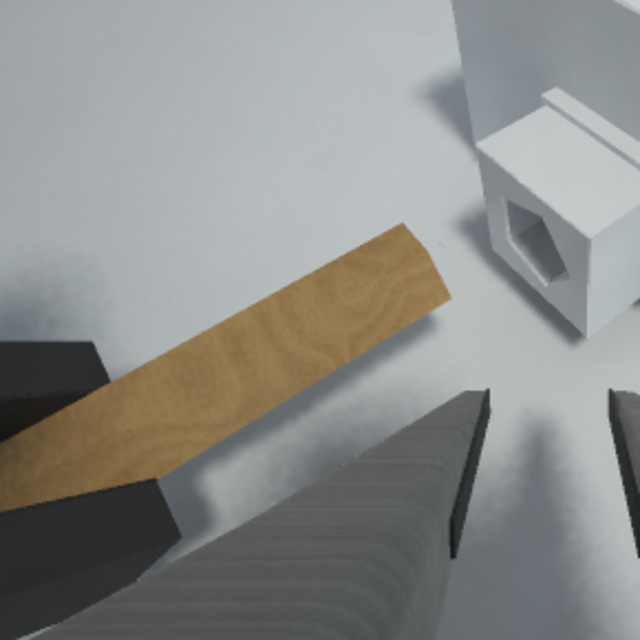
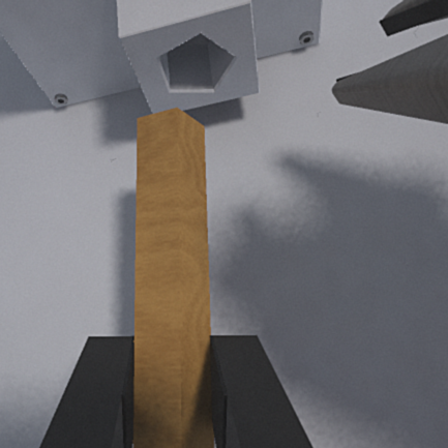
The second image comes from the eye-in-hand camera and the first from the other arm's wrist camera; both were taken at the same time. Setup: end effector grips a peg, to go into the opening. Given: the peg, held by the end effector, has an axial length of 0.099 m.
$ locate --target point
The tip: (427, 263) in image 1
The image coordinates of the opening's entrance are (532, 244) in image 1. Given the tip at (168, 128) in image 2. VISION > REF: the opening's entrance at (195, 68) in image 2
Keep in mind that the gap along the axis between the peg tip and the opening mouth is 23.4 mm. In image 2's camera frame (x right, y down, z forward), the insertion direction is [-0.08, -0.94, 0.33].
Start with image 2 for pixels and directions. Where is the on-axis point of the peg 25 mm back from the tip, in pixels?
(169, 201)
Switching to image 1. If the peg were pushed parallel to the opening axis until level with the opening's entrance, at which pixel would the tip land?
(505, 214)
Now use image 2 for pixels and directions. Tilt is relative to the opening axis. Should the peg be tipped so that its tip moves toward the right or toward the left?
Its tip should move toward the left.
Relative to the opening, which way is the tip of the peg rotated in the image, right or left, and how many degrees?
Right, 4.3 degrees
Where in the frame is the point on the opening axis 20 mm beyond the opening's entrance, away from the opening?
(201, 117)
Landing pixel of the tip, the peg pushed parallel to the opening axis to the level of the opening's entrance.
(163, 70)
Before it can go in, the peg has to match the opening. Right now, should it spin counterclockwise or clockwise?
counterclockwise
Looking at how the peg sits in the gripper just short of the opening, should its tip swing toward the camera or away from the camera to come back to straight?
Its tip should swing 4.1° away from the camera.
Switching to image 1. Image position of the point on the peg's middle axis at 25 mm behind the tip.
(328, 321)
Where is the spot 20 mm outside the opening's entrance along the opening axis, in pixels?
(466, 288)
